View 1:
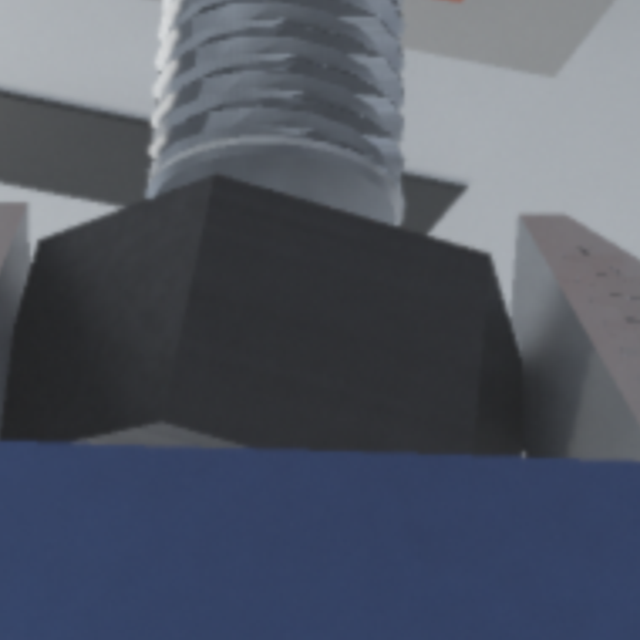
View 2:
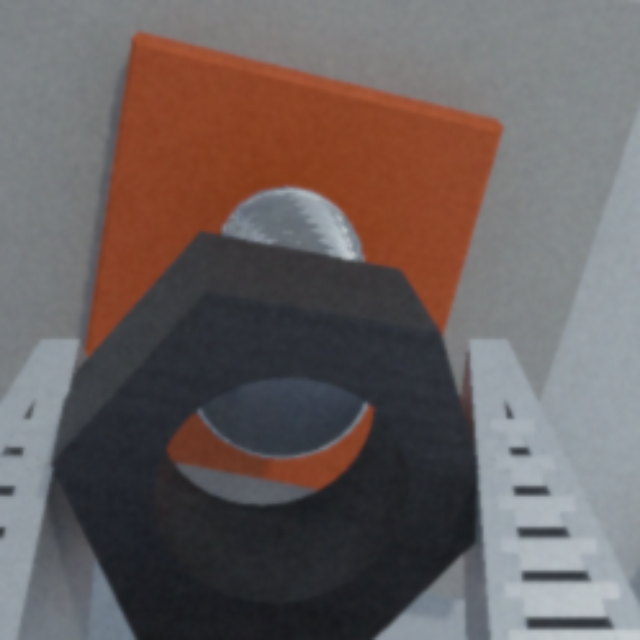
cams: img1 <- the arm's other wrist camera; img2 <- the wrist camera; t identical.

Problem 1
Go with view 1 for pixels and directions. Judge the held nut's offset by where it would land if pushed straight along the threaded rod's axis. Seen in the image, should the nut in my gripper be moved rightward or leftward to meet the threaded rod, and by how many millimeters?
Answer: Leftward, 1 mm

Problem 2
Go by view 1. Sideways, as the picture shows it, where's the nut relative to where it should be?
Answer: Too far right

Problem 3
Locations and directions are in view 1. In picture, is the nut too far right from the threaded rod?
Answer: Yes

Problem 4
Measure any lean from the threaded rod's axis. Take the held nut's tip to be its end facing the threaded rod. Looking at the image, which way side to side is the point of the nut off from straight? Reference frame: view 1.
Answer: Right

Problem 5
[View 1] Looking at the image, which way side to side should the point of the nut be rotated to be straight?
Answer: Left
